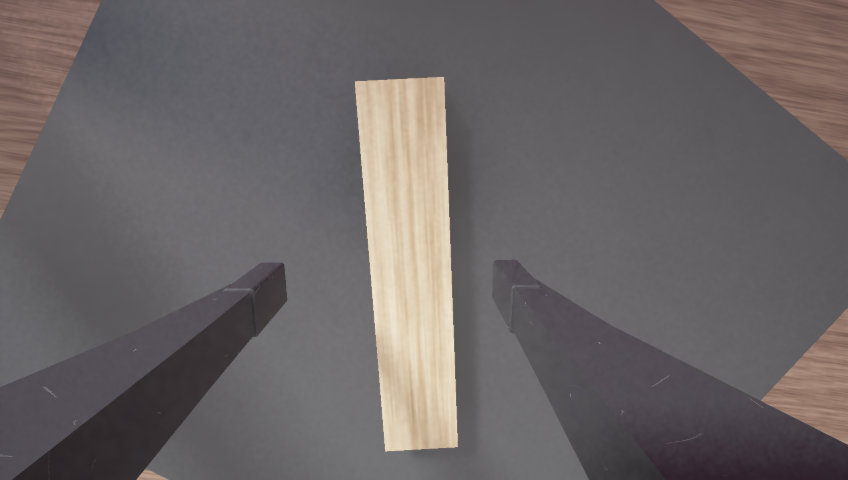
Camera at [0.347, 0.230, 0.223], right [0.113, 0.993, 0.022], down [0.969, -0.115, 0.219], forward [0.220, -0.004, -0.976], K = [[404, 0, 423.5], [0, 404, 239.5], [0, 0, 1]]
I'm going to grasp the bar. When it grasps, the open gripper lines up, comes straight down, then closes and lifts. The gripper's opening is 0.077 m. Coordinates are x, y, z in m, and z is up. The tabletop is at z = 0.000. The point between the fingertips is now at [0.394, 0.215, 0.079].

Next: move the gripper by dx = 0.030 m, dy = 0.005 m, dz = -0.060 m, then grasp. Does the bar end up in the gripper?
Yes.

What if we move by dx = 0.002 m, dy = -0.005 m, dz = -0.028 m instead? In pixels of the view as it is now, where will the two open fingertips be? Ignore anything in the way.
[296, 266] and [470, 264]

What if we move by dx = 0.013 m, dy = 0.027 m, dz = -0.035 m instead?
[372, 277] and [537, 275]

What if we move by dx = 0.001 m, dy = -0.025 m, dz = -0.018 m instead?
[240, 277] and [424, 275]

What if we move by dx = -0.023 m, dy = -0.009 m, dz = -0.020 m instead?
[269, 216] and [458, 215]

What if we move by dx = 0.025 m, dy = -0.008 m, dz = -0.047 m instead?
[308, 300] and [462, 298]

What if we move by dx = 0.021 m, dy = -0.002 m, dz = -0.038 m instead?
[315, 300] and [477, 298]

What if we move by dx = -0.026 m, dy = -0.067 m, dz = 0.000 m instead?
[87, 234] and [303, 232]
